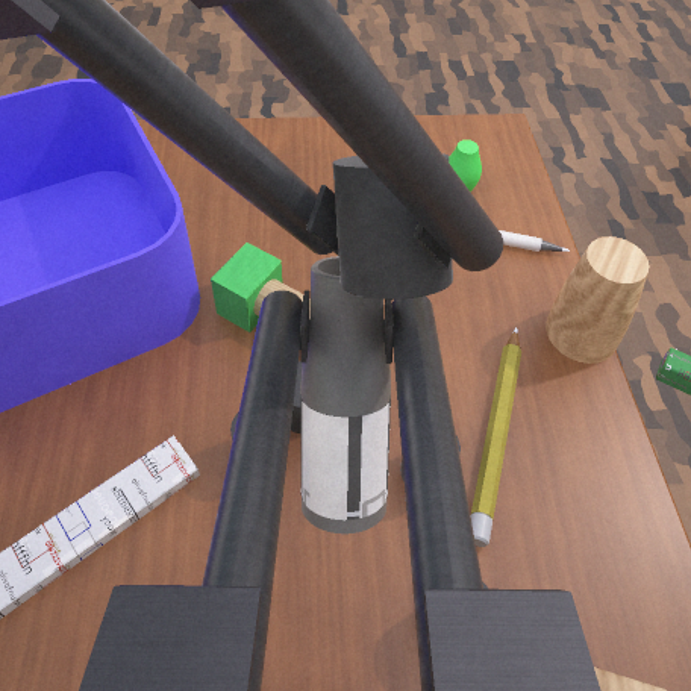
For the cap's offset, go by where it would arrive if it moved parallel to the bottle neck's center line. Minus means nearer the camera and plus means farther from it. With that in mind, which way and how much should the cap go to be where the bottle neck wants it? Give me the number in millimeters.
+13.6 mm
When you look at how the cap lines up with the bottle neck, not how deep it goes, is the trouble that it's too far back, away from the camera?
No
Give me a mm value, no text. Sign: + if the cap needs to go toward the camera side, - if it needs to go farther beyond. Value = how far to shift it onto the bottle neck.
-13.6
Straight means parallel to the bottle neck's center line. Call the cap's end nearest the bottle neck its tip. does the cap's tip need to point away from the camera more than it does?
yes
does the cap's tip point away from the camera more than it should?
no
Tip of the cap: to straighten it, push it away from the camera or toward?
Away
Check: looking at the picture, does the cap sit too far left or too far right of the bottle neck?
Too far right
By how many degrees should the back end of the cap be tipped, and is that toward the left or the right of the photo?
4°, toward the right.
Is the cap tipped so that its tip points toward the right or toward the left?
Its tip points toward the right.
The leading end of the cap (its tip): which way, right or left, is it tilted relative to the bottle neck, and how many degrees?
Right, 4°
